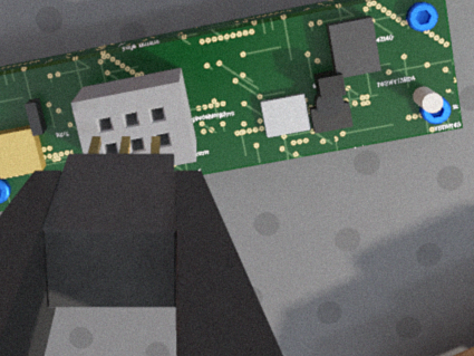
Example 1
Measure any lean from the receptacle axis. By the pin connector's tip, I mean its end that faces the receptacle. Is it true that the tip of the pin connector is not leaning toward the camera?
No
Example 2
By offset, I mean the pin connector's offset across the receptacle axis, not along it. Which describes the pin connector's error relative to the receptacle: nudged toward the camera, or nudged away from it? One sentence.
It's nudged away from the camera.
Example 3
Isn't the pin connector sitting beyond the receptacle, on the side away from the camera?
Yes
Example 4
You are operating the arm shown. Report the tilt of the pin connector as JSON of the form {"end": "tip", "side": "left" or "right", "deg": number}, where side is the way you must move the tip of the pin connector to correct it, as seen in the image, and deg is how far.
{"end": "tip", "side": "right", "deg": 4}
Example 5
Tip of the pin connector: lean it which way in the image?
Right
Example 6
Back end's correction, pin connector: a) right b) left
b
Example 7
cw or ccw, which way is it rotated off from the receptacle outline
cw
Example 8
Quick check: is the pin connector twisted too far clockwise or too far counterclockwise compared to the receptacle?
clockwise
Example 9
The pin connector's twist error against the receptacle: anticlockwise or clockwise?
The twist error is clockwise.
